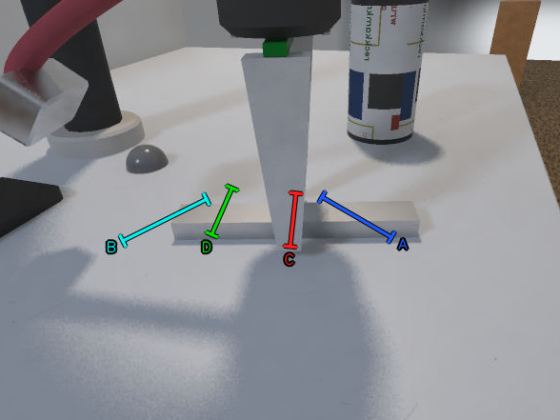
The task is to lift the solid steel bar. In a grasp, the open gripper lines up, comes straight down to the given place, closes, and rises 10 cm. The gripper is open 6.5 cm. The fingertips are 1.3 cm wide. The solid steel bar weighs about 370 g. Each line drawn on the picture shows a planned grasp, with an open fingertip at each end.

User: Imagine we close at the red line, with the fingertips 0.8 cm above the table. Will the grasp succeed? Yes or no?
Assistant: Yes
